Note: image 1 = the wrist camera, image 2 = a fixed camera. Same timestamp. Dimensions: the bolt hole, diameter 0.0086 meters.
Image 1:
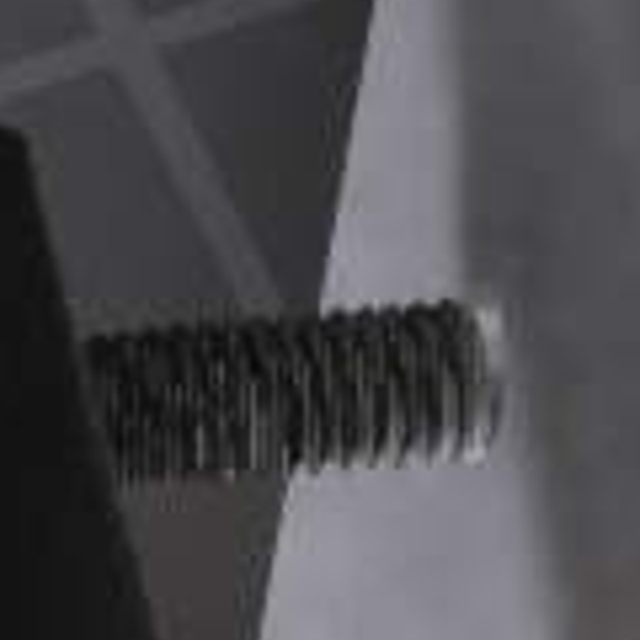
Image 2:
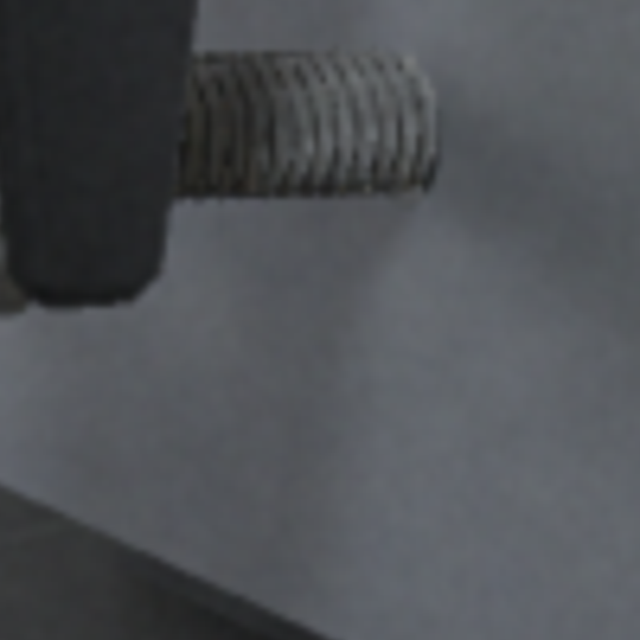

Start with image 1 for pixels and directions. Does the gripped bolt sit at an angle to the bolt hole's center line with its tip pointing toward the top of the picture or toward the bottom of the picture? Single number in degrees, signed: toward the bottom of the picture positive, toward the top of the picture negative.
-5
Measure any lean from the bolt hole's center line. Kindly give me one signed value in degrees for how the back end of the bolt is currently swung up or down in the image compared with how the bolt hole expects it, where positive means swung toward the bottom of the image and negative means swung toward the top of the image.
+5°
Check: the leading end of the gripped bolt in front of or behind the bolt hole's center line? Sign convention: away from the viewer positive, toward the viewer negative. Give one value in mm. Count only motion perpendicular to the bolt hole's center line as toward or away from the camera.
0.4
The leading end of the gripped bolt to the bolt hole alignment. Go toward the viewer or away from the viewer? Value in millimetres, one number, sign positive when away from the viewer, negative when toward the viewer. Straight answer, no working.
-0.4
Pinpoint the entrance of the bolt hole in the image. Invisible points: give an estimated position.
(480, 357)
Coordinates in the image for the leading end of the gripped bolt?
(470, 378)
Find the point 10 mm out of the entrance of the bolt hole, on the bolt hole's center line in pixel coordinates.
(269, 357)
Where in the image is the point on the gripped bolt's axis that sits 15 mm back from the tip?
(155, 405)
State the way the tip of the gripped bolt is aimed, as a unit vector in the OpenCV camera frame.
[1.00, -0.08, 0.02]
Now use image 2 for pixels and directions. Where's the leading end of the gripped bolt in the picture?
(401, 121)
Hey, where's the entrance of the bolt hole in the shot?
(401, 129)
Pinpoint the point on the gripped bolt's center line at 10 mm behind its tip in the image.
(239, 125)
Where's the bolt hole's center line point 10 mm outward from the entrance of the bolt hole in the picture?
(234, 143)
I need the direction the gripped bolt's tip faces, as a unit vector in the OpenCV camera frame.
[0.91, 0.00, 0.42]
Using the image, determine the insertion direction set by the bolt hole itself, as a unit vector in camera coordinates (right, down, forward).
[0.93, -0.07, 0.37]
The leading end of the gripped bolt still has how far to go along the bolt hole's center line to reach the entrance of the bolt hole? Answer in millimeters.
0.5 mm
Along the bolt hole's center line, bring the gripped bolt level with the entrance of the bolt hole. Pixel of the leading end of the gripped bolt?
(409, 121)
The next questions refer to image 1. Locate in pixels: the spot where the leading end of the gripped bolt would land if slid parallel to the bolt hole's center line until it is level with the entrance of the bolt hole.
(479, 378)
